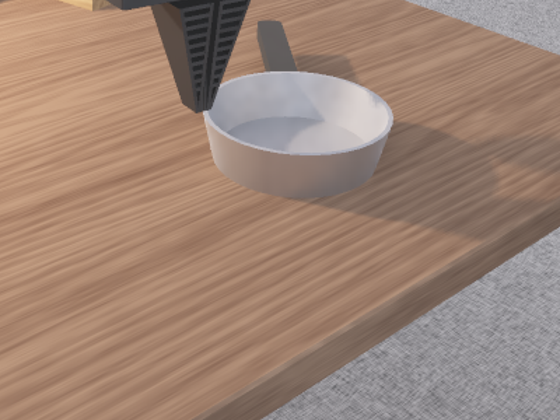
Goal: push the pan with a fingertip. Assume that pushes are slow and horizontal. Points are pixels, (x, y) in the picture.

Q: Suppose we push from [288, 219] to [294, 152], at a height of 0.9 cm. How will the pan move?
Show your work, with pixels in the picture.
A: In the picture, it goes mostly up.
The center of mass is at [293, 133]. Projected to the push's height, it's at [293, 138].
The push's line passes through the center of mass.
Pushing up, through the center of mass, slides it with almost no turn.
Answer: It slides along with almost no turn.
